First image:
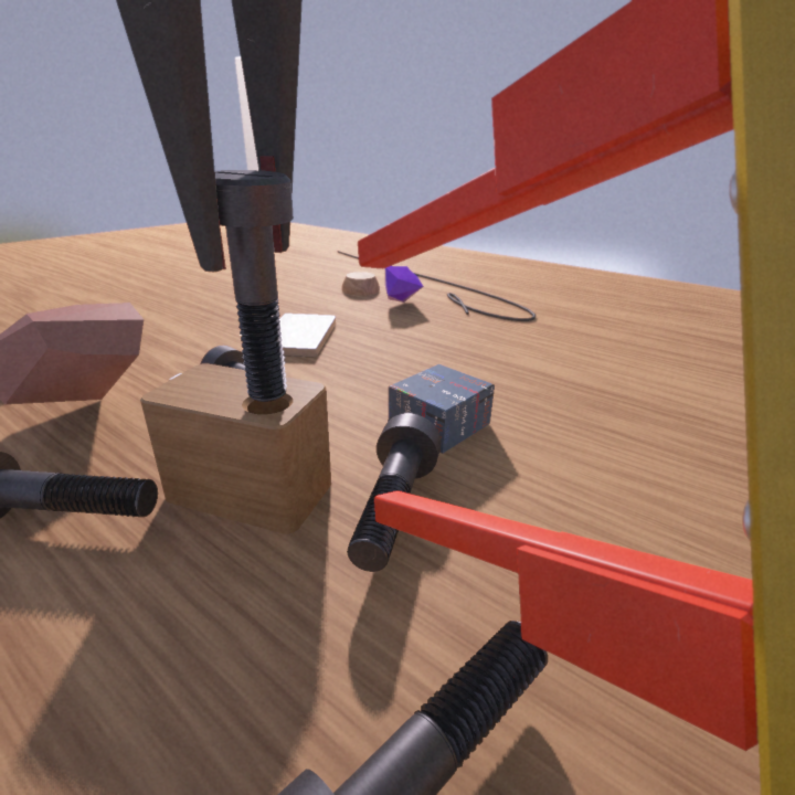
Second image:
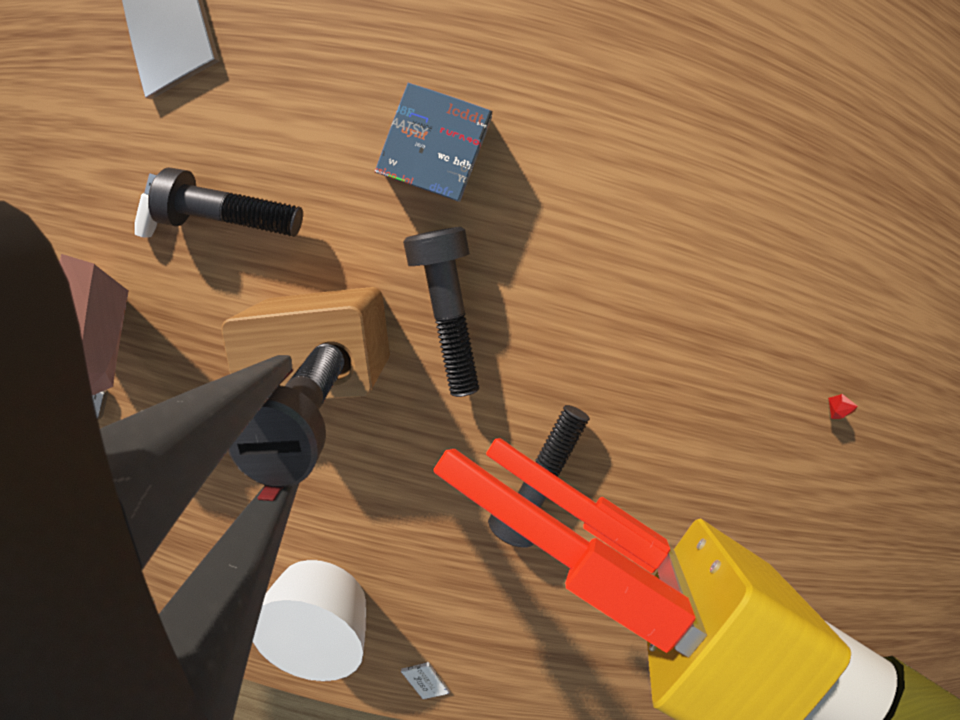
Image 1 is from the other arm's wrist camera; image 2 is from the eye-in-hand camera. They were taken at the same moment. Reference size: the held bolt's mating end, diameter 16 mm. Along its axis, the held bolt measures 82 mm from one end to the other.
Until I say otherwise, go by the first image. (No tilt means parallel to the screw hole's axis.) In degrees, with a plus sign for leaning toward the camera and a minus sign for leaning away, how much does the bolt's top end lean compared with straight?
+2.9°
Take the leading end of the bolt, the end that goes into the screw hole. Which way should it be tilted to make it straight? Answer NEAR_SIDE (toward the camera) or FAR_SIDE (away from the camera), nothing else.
NEAR_SIDE
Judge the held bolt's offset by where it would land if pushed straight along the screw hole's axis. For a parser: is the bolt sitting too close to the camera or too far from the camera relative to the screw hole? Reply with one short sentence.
It is too far from the camera.
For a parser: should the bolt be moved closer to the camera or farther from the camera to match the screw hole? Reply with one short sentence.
It should be moved closer to the camera.
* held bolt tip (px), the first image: (267, 392)
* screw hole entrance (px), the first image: (267, 402)
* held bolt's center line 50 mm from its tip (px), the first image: (254, 271)
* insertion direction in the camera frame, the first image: [-0.02, 0.89, 0.46]
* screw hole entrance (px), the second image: (332, 363)
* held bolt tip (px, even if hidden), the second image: (327, 360)
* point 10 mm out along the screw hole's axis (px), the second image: (326, 370)
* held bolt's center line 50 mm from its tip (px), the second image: (296, 406)
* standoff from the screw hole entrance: 3.0 mm
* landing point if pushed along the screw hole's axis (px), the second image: (329, 358)
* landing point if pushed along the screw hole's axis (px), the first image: (268, 399)
